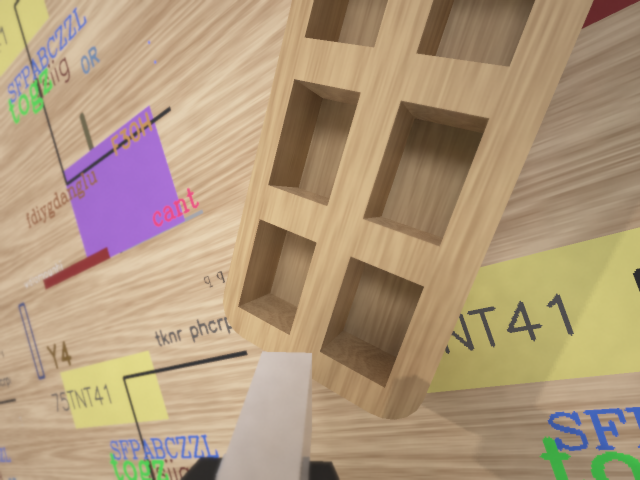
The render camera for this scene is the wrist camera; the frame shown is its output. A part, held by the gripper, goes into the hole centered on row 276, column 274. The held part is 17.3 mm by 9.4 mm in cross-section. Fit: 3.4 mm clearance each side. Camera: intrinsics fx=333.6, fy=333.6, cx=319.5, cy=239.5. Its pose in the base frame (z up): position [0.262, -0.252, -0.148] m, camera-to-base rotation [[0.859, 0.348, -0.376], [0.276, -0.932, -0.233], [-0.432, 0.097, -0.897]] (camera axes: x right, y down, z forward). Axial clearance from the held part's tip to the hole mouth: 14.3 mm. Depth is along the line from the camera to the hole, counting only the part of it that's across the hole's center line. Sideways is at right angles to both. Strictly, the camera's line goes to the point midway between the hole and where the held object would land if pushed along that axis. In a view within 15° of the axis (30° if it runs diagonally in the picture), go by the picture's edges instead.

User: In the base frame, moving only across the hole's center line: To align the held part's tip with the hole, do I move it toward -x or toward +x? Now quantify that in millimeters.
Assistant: -x, 17.3 mm

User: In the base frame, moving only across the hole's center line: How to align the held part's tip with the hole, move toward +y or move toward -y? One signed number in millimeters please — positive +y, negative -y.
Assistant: +14.0

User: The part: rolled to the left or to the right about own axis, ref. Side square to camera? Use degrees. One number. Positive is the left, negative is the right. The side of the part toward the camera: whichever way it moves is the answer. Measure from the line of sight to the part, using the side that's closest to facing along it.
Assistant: +10

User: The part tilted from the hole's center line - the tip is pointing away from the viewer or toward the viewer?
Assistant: Away

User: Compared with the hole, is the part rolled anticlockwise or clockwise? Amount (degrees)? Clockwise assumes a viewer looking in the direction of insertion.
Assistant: Anticlockwise, 15°

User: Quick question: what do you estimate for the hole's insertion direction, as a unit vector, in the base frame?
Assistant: [0.00, 0.00, -1.00]

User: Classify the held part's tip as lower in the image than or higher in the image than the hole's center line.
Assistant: Lower

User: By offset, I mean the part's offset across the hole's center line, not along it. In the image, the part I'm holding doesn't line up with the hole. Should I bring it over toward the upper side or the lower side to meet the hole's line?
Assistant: upper

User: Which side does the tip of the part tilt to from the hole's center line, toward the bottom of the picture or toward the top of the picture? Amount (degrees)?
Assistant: Up, 20°

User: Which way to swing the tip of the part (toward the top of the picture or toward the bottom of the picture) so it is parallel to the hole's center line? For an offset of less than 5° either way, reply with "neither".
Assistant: Down

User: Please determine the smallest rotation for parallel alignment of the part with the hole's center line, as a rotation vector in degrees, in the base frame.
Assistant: [-1, -25, 0]

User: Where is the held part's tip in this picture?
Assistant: (288, 390)

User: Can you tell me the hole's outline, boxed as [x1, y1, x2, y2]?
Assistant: [238, 219, 316, 335]

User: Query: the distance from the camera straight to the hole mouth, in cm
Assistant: 8.2 cm

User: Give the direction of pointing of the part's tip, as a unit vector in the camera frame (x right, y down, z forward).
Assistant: [0.04, -0.25, 0.97]

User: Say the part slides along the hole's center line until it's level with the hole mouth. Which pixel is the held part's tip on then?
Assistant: (319, 360)
